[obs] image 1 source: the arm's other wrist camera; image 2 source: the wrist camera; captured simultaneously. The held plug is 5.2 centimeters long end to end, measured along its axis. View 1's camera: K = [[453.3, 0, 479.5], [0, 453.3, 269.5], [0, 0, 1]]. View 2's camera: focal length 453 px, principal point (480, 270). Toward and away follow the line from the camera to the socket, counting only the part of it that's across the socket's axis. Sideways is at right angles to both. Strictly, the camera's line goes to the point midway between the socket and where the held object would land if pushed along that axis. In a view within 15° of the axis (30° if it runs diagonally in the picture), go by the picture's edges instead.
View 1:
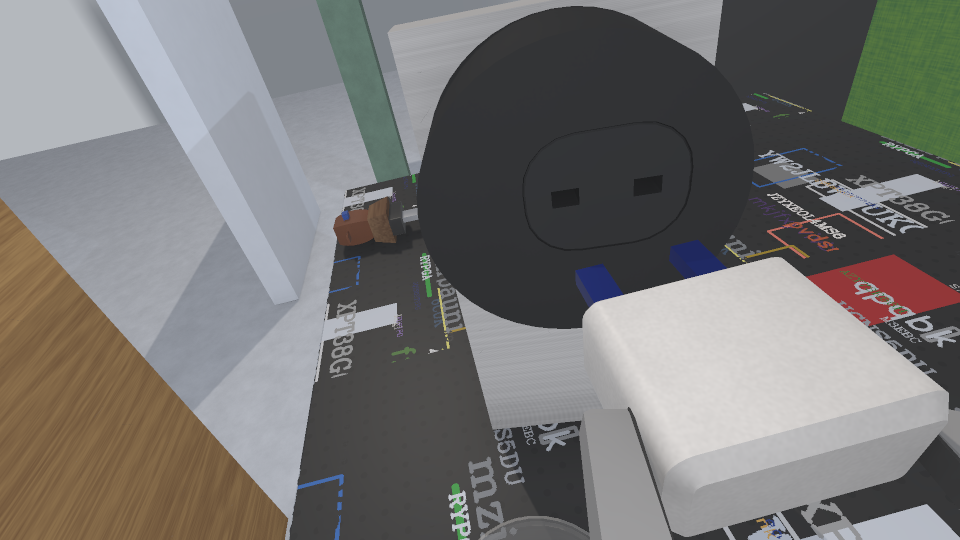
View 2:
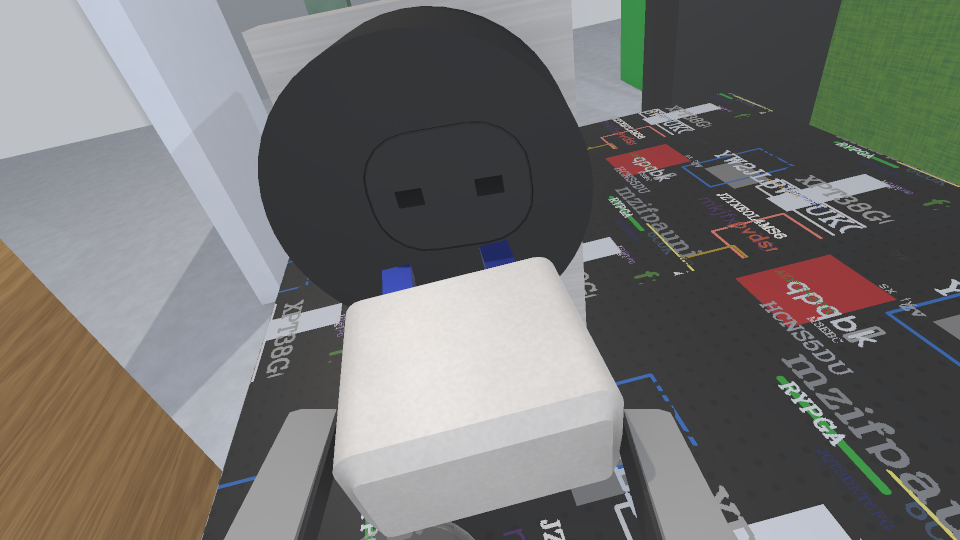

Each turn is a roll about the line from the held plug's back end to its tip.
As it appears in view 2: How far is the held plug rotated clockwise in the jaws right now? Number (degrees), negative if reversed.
-10

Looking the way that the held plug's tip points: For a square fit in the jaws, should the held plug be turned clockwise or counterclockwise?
clockwise

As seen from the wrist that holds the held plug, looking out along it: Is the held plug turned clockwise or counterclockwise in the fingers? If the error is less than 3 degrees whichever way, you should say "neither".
counterclockwise

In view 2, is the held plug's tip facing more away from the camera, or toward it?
away
